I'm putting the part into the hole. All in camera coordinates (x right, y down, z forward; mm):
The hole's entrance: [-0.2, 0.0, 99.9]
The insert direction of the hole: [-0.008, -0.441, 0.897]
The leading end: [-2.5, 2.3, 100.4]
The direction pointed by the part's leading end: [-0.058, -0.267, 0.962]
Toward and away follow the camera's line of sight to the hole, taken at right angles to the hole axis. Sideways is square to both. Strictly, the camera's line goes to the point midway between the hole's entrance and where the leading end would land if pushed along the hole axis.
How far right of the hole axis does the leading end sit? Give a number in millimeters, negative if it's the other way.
-2.3

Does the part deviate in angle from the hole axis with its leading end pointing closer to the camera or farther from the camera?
Farther

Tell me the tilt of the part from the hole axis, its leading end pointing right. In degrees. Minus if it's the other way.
-2.7

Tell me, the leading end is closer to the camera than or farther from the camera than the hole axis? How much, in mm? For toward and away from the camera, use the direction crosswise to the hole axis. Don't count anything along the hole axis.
Farther, 2.3 mm
